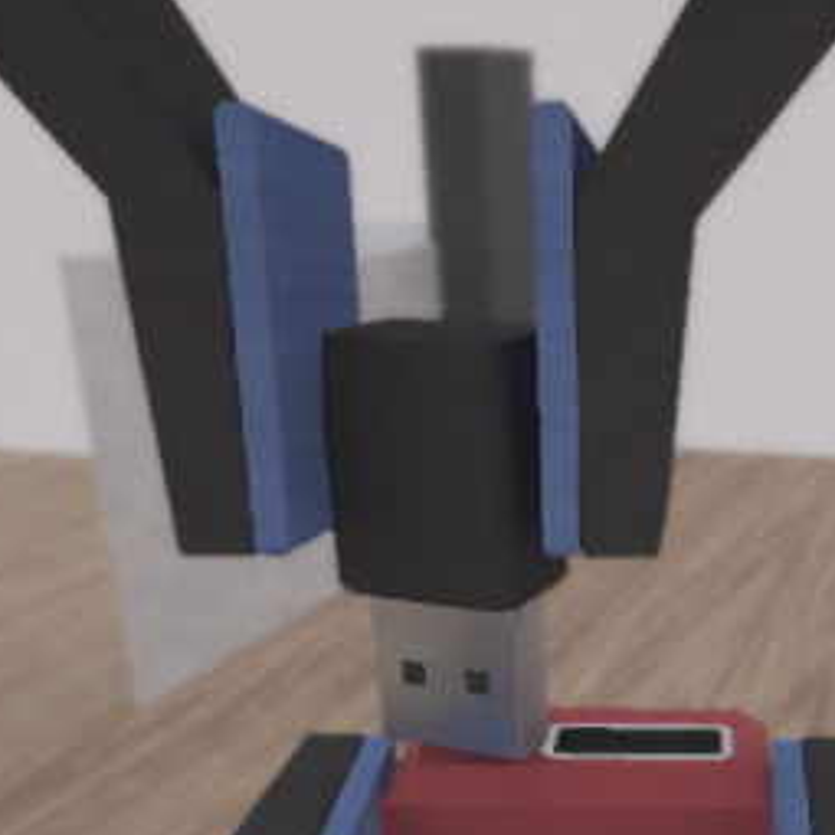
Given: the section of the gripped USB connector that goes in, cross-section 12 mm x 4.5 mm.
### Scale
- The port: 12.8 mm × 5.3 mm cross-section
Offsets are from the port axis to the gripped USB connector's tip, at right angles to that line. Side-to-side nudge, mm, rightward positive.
13 mm

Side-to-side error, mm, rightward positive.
-13 mm

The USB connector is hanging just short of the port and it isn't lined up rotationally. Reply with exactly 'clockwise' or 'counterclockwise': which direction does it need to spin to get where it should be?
counterclockwise

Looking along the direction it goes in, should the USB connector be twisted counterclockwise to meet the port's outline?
Yes.

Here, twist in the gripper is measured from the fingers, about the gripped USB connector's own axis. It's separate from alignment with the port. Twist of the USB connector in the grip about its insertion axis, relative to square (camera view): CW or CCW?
CW

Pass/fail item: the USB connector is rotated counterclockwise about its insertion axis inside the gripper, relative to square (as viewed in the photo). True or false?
False

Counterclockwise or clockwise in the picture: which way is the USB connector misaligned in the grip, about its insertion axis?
clockwise
